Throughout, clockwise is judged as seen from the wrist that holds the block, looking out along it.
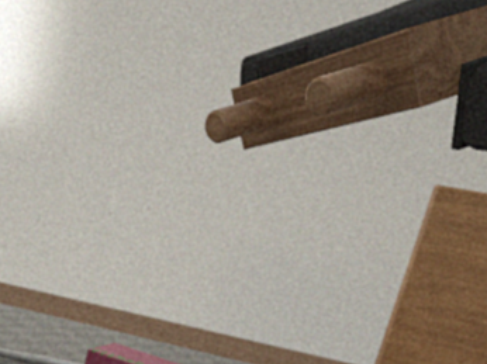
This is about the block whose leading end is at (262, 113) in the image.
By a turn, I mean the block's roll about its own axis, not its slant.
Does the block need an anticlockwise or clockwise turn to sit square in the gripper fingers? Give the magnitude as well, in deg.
16.4 degrees anticlockwise
